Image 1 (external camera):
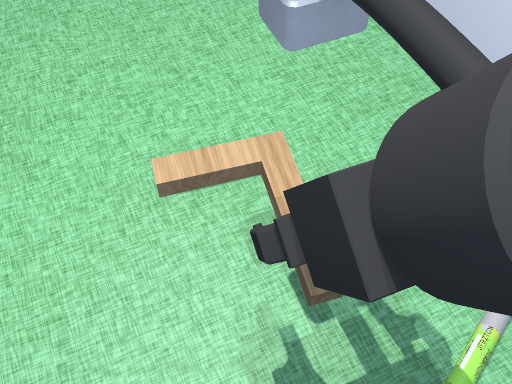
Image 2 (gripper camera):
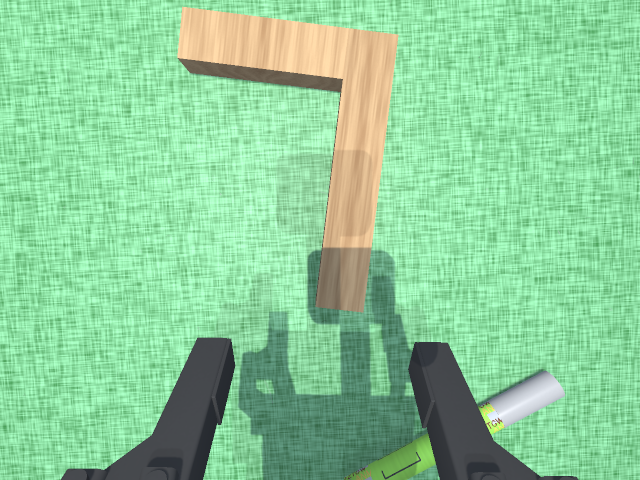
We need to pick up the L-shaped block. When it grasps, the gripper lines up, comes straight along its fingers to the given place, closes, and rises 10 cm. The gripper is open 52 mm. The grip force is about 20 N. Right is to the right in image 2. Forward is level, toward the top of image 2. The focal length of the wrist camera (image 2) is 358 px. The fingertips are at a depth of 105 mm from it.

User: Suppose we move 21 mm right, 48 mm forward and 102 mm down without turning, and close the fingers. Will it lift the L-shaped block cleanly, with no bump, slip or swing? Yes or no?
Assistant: Yes

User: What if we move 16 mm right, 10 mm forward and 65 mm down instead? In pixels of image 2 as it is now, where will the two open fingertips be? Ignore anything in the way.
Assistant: (299, 280) and (409, 282)

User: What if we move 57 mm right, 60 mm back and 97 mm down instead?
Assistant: (374, 394) and (464, 395)

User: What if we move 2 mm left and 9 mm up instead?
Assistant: (218, 363) and (411, 367)

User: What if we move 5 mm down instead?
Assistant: (237, 346) and (407, 350)
